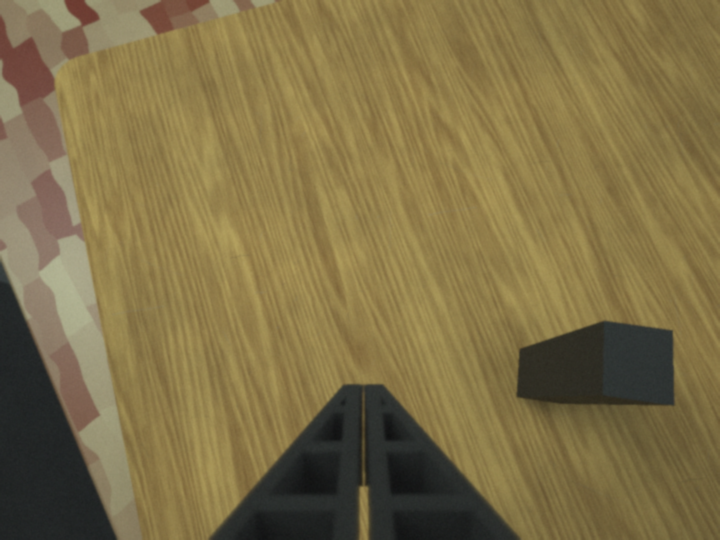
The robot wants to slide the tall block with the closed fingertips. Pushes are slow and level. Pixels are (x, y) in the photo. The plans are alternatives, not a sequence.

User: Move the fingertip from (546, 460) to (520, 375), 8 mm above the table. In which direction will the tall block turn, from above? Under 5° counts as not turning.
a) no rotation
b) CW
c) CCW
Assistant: b

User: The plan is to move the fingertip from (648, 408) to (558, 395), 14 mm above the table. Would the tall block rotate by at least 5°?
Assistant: Yes.

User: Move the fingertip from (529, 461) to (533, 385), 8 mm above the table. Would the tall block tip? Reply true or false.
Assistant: false
